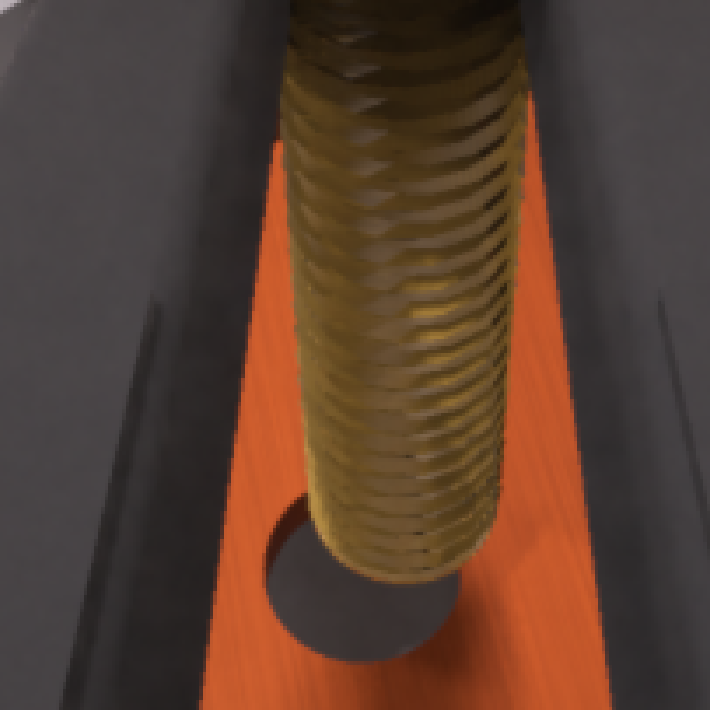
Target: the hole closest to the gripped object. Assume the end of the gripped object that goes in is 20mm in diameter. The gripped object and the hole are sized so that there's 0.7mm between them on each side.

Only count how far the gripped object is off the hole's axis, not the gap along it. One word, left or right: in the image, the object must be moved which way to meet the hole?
left
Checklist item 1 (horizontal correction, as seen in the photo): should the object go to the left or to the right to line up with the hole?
Left
